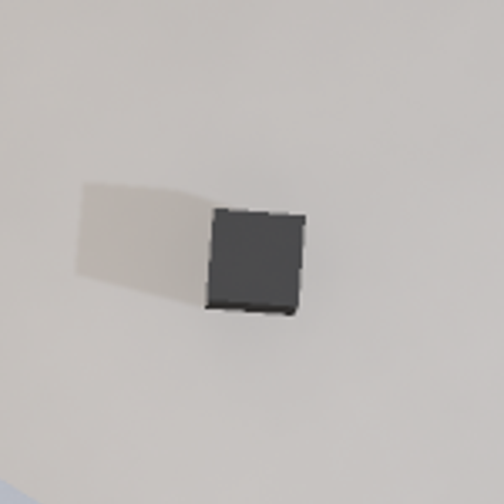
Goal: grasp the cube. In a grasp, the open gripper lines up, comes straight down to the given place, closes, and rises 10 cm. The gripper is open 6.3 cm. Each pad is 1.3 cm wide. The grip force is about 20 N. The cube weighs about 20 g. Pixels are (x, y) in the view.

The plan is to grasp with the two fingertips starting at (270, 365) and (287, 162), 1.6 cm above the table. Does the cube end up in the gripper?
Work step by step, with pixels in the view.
Way in: clear.
The fingers overlap it by 1.1 cm from their tips.
Width at the pads: 2.7 cm
Once gripped, the pads press on it head-on.
Weight: about 20 g
Center of mass: (254, 262), 0.7 cm horizontally from the middle of where it's gripped
The pads can hold that.
Answer: Yes.
